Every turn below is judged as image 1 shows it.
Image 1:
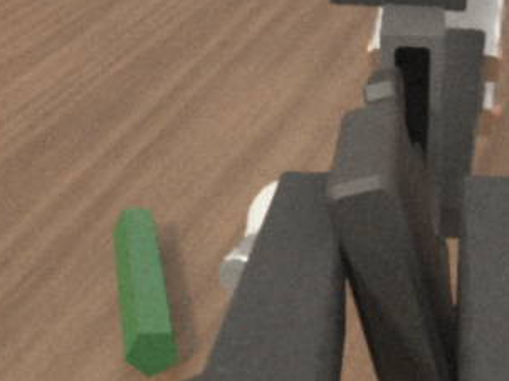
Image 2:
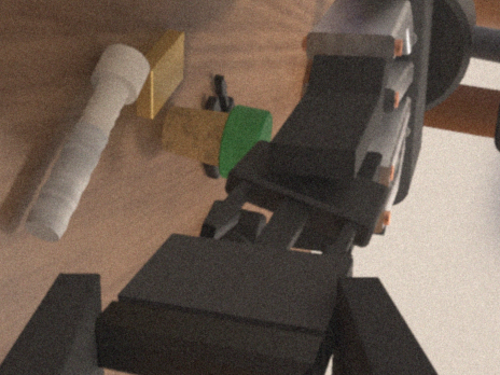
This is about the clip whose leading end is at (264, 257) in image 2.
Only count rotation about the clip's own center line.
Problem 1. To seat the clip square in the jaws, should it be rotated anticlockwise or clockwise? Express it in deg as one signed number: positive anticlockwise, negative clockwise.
-16
